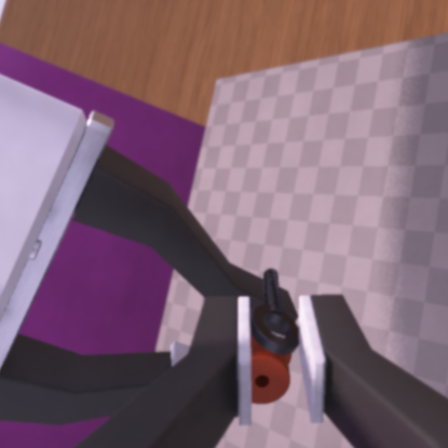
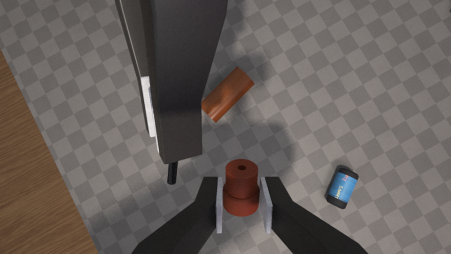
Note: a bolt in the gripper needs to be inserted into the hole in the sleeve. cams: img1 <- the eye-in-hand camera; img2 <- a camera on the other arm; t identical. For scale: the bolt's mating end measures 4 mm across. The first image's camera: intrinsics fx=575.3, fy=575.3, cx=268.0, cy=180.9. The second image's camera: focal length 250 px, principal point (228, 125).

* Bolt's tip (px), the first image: (270, 273)
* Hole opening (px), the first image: (262, 381)
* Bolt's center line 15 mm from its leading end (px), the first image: (273, 311)
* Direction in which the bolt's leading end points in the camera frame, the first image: [-0.04, -0.46, 0.89]
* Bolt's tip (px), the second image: (171, 182)
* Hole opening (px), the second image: (241, 167)
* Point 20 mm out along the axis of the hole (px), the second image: (242, 132)
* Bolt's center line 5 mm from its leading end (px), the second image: (172, 172)
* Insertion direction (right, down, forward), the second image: [0.00, 0.90, 0.45]
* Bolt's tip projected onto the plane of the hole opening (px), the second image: (172, 186)
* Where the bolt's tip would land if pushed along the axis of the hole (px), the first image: (270, 269)

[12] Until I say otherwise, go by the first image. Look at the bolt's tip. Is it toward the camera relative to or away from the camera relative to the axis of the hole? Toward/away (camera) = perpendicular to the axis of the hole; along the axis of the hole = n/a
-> Toward

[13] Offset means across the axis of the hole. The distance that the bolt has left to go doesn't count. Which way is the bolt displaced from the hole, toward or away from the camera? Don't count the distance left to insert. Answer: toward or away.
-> toward

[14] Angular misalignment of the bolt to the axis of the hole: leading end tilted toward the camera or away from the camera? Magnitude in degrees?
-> 10 deg toward

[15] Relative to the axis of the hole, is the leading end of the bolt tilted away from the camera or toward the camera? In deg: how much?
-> 10 deg toward

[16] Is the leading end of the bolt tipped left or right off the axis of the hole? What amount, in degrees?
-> 1 deg right

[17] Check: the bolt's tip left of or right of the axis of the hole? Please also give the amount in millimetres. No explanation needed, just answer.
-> 4.6 mm right

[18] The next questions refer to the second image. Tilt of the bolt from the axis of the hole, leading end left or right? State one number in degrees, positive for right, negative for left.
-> -9

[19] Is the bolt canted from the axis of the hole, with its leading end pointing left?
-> Yes

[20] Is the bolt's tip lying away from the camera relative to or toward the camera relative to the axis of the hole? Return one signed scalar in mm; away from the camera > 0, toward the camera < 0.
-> -11.3

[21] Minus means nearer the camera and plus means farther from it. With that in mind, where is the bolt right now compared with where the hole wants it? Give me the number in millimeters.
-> -11.3 mm
